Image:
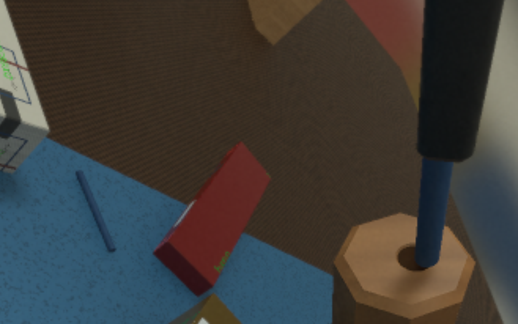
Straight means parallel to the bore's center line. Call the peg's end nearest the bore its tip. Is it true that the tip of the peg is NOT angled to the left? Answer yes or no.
yes
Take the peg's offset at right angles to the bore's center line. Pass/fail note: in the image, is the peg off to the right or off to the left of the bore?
Off to the right
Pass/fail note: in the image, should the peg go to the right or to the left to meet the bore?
To the left
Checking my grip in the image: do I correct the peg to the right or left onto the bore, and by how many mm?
Left, 1.9 mm
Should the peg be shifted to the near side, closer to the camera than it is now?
No
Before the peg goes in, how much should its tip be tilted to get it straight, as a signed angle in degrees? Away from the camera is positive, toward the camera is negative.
-8°
